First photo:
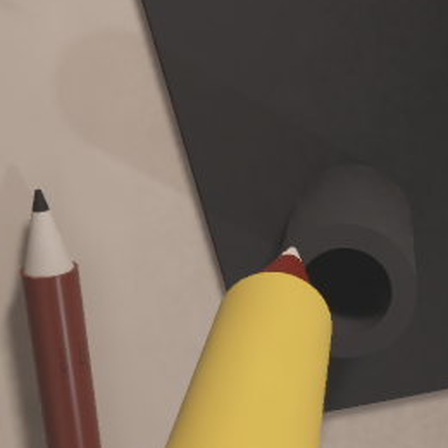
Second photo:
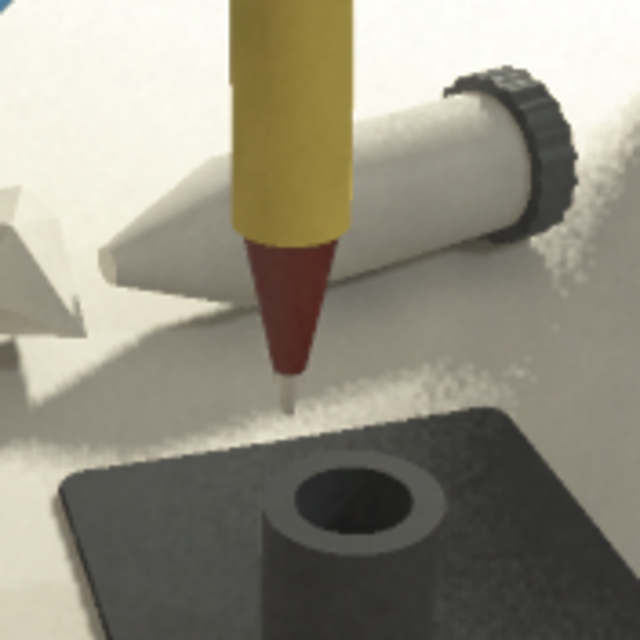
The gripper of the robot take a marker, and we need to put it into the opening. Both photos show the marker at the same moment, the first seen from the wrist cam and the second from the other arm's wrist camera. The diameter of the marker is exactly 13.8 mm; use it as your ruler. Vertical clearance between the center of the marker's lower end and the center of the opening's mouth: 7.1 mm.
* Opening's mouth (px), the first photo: x=344, y=292
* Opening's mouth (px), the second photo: x=353, y=500
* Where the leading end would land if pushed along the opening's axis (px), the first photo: x=296, y=236
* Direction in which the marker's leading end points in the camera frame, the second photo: [0.05, 0.92, 0.40]
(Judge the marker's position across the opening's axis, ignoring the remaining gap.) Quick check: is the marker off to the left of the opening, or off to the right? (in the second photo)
It's off to the left.
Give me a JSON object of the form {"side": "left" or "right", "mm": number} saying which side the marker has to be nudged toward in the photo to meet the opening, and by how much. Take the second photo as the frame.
{"side": "right", "mm": 8.2}
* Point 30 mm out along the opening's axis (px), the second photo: x=362, y=276
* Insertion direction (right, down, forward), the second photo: [0.05, 0.92, 0.39]
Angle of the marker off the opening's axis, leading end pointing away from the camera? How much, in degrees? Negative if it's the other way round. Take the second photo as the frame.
0
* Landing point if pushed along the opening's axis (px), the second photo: x=287, y=461
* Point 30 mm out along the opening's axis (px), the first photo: x=335, y=380
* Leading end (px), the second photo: x=288, y=413
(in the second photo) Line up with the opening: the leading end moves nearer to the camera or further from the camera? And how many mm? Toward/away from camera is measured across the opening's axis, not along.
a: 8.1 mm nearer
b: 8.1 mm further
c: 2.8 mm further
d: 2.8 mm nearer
a
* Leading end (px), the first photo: x=292, y=251
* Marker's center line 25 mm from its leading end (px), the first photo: x=274, y=322
